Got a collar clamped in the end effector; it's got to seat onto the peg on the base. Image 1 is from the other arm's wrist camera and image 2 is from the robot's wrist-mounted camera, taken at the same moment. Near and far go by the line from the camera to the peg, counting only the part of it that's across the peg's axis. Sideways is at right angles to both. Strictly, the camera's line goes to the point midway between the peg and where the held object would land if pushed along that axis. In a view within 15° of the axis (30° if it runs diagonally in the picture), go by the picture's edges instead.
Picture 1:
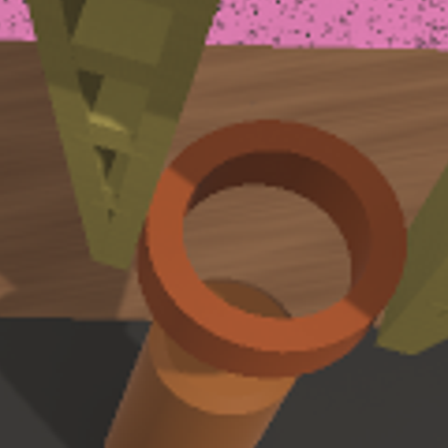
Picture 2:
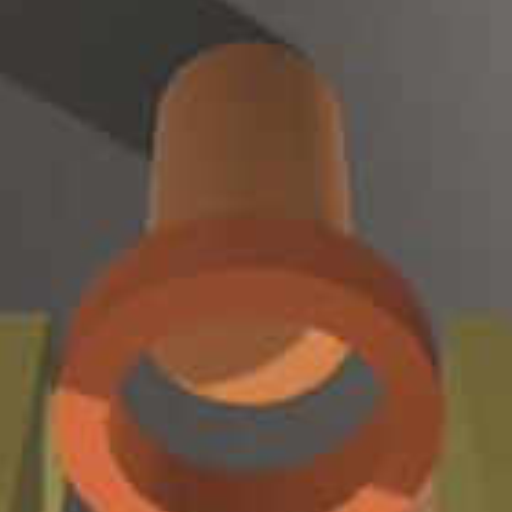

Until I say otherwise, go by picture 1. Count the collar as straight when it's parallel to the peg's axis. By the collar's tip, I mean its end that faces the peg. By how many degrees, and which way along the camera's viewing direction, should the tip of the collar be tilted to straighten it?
3° toward the camera
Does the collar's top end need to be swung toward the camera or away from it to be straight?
The top end needs to be swung away from the camera.
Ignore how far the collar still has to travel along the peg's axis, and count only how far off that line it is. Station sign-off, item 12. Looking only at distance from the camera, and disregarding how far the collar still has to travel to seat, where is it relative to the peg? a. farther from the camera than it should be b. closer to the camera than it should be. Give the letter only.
a
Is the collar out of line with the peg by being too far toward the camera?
No
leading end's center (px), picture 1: (260, 265)
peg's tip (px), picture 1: (228, 339)
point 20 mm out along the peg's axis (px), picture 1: (273, 248)
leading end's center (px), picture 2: (248, 369)
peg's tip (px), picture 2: (248, 326)
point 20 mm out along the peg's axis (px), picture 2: (248, 480)
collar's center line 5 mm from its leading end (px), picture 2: (248, 412)
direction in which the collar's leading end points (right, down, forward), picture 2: [0.00, -0.65, 0.76]
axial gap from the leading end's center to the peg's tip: 1.12 cm
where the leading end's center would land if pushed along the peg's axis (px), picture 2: (248, 289)
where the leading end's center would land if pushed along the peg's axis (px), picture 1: (236, 314)
